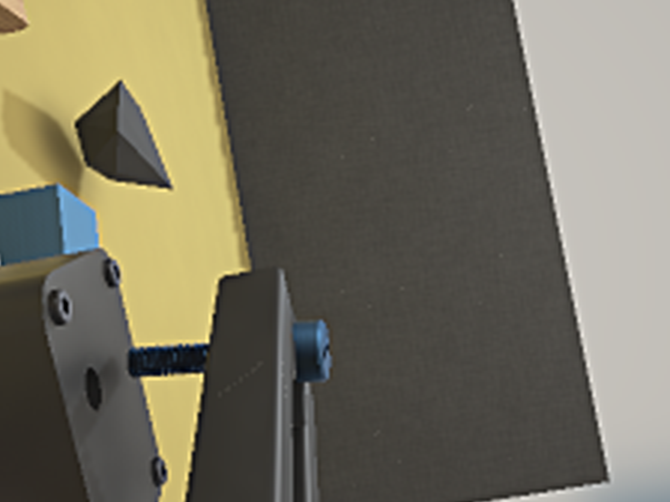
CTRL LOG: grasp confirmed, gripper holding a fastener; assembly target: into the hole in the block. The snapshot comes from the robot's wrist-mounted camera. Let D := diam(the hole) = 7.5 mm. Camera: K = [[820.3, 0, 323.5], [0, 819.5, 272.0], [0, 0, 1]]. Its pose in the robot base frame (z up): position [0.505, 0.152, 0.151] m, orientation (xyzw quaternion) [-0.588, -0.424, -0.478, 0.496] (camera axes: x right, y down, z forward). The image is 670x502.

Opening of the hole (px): (93, 388)
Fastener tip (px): (132, 362)
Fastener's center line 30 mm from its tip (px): (288, 352)
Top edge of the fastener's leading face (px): (131, 347)
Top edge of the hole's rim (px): (90, 367)
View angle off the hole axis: 70°
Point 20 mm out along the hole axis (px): (208, 368)
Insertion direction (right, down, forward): [-0.98, 0.18, 0.05]
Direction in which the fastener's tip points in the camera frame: [-0.99, 0.07, 0.13]
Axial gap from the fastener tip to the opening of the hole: 2.5 mm
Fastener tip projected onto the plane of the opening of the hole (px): (119, 364)
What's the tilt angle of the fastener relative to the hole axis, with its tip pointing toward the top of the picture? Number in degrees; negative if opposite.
6
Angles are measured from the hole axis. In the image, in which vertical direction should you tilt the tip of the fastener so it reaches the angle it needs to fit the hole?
Down
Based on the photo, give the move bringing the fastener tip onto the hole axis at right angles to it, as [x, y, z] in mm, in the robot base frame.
[-0.1, -16.2, 0.0]
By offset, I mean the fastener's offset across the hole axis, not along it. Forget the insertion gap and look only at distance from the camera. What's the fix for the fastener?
Move it toward the camera.
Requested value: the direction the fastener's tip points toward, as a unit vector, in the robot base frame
[-0.09, 0.10, -0.99]
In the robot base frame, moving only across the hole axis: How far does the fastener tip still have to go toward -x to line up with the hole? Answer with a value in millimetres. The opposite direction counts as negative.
0.1
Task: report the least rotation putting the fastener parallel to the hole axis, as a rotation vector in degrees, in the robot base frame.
[-6, -5, 0]
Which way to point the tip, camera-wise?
Toward the camera.
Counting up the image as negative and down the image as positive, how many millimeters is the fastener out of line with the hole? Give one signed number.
-3.4 mm
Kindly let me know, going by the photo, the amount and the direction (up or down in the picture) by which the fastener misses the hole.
Up, 3.4 mm
